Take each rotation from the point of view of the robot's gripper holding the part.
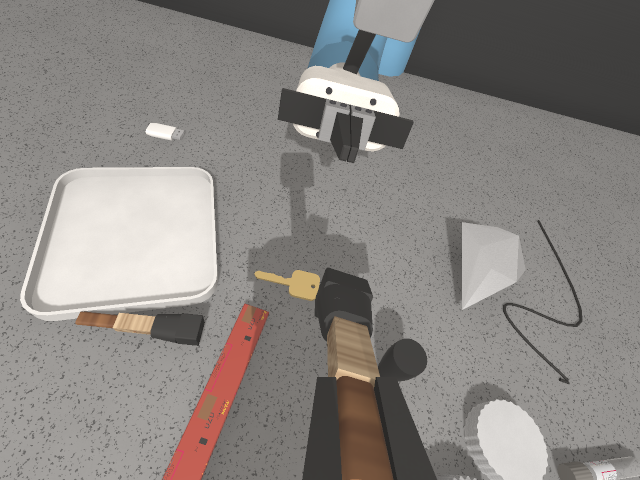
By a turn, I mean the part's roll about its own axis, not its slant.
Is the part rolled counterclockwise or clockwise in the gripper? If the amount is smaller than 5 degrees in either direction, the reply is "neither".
clockwise
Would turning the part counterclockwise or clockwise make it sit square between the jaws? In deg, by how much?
counterclockwise, 19 degrees
